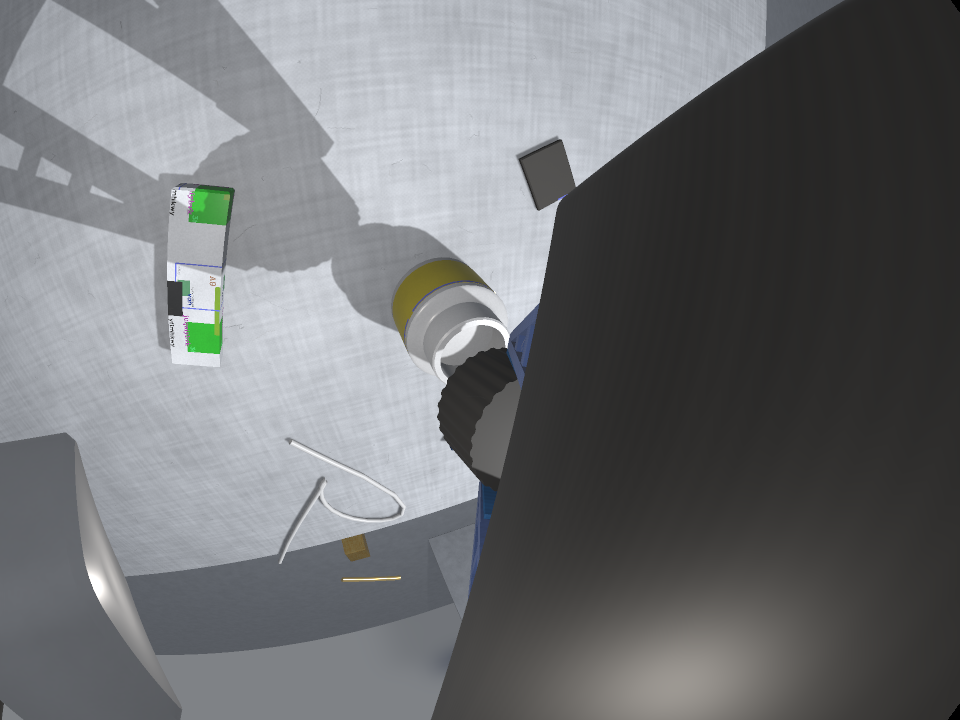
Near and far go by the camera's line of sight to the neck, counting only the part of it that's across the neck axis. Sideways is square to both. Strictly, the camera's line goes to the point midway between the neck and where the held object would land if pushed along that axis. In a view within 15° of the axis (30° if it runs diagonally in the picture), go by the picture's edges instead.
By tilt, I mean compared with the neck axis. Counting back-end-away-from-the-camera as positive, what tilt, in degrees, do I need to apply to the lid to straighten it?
15 degrees
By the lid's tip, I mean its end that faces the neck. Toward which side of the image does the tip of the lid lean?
Left
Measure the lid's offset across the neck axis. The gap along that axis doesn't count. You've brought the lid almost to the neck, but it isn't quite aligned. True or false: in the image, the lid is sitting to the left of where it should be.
True
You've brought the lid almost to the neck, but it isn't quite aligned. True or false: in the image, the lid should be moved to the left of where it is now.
False
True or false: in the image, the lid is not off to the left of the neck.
False
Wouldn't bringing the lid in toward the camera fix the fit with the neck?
No
